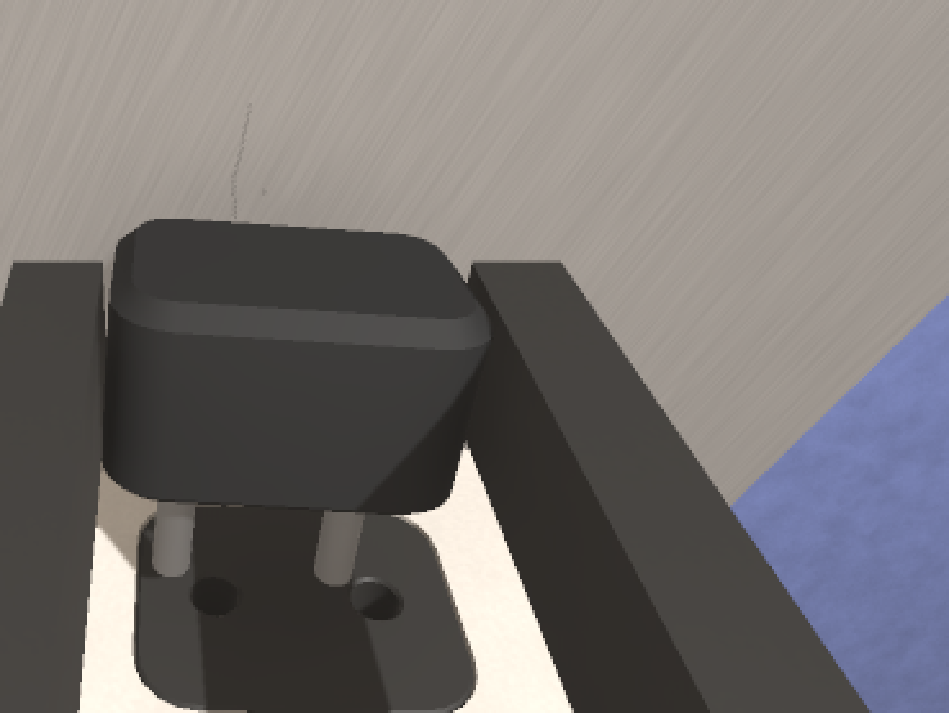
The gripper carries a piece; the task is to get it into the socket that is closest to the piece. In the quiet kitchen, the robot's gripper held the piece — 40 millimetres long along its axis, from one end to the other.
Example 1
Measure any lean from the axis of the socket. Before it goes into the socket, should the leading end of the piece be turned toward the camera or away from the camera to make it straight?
away

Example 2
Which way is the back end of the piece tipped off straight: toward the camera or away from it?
The back end is tipped away from the camera.

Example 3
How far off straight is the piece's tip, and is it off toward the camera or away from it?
3°, toward the camera

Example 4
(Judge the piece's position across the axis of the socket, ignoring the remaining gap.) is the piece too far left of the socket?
yes

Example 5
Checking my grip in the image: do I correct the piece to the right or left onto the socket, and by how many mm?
Right, 5.5 mm

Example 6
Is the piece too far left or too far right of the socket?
left
